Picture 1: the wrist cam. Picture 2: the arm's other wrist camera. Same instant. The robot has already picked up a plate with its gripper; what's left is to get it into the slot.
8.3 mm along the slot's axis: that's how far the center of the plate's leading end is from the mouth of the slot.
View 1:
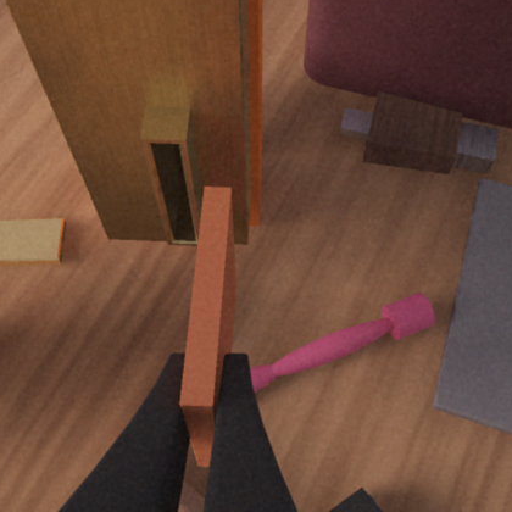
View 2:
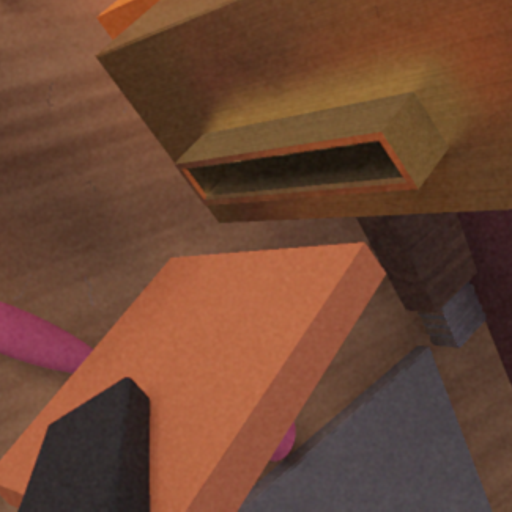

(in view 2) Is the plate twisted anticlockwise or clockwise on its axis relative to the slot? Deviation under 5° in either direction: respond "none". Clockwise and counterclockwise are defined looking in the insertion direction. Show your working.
Across its leading end, its midline runs from (255, 250) to (275, 277)
Matched to the slot, that would run from (255, 250) to (275, 277)
So it's rolled about 0°
=> none
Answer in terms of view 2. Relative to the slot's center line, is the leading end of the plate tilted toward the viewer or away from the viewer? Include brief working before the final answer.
If it were straight, the plate would be seen about 63° from end-on
It's seen about 59° from end-on
Its rear end leans 63 - 59 = 4° toward the viewer, so its leading end points away from the viewer
=> away
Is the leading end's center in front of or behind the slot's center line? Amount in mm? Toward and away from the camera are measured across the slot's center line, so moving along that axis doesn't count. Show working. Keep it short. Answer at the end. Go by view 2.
View 2: leading end at (265, 263), slot at (278, 174)
View 1: leading end at (222, 241), slot at (175, 199)
Let g be the gap along the axis, d the offset away from view 2's camera, and s the offset to the right in view 2
s ≈ 8.0 mm
In view 2 it looks 13.2 mm out along the axis: 0.85 g + 0.53 d - 0.02 s = 13.2
In view 1 it looks 13.6 mm across the axis (right is positive): 0.61 d + 0.8 s = 13.6
Solving: g = 8.4 mm, d = 11.8 mm
=> behind, 11.8 mm
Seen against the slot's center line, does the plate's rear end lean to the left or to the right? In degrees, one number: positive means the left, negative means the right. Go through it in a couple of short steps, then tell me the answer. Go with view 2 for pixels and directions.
Leading end at (265, 263)
30 mm back along its center line: (164, 398)
If it were straight, that would be at (156, 397)
The difference has a component of 6.8 px to the right
At about 6.57 px/mm, that's 6.8 / 6.57 = 1.0 mm
Its rear end leans asin(1.0 / 30) = 2° that way, so its leading end points to the left
=> -2
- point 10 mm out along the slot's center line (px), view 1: (171, 233)
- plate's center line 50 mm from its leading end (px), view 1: (205, 431)
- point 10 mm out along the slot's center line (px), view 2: (243, 214)
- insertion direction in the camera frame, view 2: [0.61, -0.61, 0.50]
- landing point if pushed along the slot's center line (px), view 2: (291, 231)
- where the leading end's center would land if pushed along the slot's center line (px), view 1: (224, 214)
